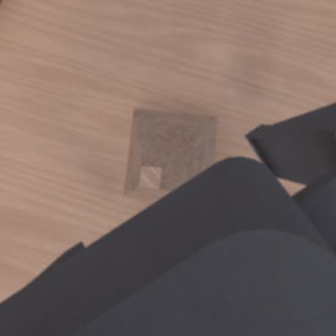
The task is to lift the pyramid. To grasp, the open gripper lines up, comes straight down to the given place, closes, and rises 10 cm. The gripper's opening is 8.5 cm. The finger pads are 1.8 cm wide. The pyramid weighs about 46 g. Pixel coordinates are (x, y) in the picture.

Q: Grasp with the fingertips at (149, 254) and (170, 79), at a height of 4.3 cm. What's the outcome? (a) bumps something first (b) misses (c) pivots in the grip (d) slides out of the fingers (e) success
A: e
